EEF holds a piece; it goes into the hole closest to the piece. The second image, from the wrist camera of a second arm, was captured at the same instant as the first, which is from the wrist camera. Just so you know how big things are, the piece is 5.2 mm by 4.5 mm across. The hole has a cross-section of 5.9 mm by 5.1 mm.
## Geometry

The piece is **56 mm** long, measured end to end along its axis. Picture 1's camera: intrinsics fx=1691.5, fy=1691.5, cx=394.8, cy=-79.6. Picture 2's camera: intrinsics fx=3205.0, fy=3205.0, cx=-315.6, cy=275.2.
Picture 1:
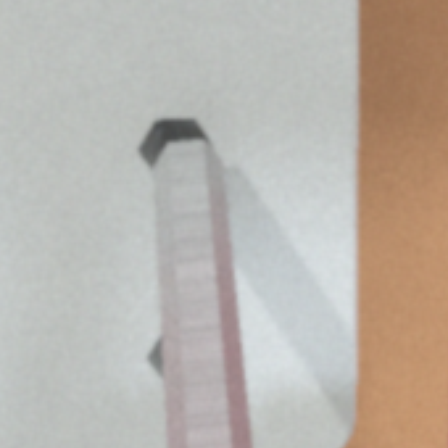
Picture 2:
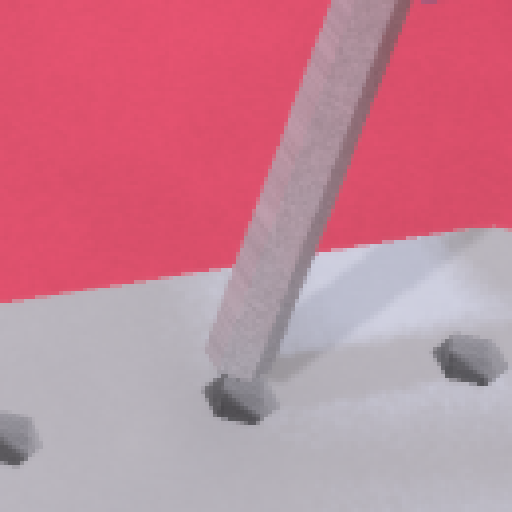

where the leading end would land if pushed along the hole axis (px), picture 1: (189, 144)
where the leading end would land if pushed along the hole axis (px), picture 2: (231, 389)
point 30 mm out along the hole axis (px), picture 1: (146, 383)
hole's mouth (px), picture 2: (240, 397)
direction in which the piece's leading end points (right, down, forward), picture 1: [-0.15, -0.52, 0.84]
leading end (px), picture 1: (187, 161)
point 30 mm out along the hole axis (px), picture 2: (298, 95)
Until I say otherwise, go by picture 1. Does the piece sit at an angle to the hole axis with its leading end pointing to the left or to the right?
left
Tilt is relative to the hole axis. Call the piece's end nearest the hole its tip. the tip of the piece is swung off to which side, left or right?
left
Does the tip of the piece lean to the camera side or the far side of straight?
It leans to the camera side, by 11°.
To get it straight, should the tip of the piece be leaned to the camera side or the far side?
Lean it 11° to the far side.
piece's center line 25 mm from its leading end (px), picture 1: (207, 419)
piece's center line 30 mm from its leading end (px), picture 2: (362, 26)
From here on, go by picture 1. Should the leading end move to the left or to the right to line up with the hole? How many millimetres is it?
left, 0.9 mm
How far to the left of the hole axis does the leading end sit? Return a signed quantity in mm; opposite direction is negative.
-0.9
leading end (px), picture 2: (235, 363)
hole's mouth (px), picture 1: (176, 149)
